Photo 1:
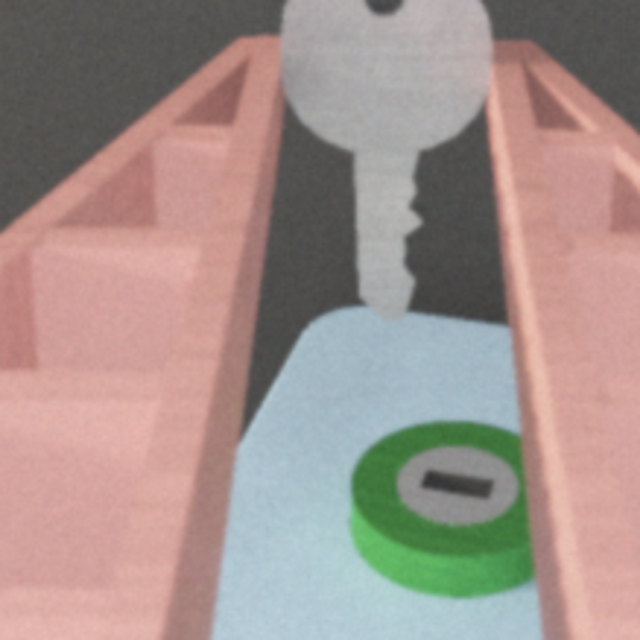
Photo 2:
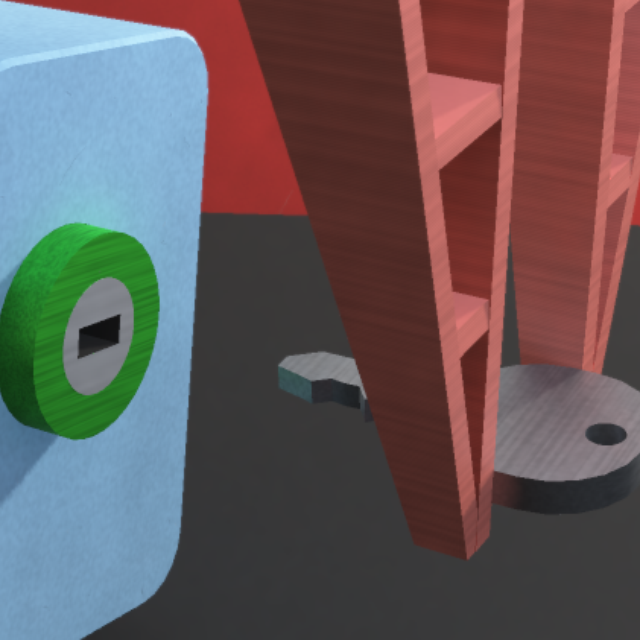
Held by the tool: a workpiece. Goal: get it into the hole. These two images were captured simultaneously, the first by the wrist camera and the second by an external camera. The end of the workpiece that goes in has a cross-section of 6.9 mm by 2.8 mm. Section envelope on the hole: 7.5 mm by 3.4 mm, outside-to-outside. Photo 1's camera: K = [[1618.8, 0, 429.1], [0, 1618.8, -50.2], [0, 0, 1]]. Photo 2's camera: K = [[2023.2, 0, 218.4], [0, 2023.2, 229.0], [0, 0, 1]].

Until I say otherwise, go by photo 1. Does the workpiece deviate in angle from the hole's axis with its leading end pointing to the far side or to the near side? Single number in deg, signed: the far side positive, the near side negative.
0

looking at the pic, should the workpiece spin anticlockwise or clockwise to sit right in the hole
clockwise

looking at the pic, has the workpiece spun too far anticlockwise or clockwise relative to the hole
anticlockwise

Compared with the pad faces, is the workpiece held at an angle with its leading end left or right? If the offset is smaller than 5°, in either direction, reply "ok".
ok

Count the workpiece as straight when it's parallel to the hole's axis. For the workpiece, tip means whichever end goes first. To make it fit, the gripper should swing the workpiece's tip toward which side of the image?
Left

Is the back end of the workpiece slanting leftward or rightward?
It slants leftward.

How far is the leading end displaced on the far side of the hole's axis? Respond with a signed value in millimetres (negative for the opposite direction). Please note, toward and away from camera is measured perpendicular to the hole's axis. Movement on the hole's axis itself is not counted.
3.2
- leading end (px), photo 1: (393, 313)
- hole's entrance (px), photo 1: (457, 484)
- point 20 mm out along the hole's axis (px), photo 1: (463, 319)
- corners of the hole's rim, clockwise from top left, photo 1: (426, 468), (495, 480), (489, 500), (419, 488)
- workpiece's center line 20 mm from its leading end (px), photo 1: (389, 138)
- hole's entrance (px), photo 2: (99, 336)
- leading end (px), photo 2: (283, 372)
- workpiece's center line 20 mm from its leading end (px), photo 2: (456, 414)
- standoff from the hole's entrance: 18.6 mm
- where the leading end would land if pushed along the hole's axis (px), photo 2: (139, 334)
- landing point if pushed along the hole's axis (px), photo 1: (391, 463)

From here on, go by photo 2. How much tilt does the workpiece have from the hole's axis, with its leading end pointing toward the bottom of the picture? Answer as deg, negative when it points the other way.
1
